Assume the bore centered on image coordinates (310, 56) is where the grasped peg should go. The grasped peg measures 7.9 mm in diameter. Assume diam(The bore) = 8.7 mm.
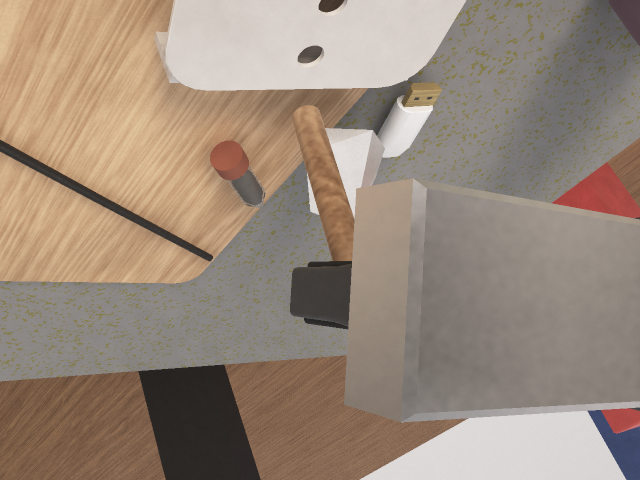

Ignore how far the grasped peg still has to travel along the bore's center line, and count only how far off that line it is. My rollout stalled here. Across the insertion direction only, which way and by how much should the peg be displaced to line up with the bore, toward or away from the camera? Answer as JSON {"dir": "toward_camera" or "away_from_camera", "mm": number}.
{"dir": "away_from_camera", "mm": 9.7}

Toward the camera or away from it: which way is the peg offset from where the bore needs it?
Toward

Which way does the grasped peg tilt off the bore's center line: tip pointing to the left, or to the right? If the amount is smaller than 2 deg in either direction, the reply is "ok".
right

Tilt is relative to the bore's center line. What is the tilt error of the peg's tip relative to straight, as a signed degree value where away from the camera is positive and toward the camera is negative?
+6°

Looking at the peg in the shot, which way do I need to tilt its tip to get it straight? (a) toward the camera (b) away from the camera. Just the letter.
a

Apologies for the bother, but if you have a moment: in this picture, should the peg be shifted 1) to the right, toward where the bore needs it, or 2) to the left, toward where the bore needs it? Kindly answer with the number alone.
1

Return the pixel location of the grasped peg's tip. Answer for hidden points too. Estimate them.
[305, 113]

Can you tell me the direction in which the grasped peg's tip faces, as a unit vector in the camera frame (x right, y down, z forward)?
[-0.23, -0.82, 0.53]

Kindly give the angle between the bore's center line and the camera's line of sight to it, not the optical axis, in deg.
49

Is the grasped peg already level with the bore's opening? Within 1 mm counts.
no

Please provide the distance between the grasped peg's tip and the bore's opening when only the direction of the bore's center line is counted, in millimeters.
25.0

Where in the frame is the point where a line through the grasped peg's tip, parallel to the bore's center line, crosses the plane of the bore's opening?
[275, 49]

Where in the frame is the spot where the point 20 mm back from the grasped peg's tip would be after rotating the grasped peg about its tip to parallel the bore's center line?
[331, 170]
